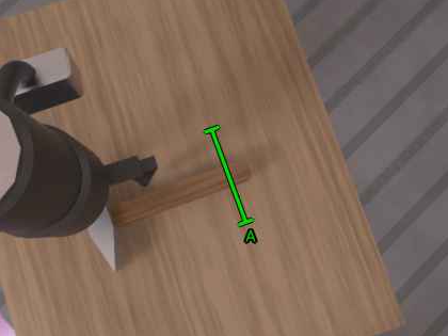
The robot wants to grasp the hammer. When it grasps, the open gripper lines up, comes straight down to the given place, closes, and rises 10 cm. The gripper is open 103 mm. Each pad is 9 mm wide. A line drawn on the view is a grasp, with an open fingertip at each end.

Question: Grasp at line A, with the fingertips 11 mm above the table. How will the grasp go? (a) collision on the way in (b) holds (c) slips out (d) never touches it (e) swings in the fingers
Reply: e
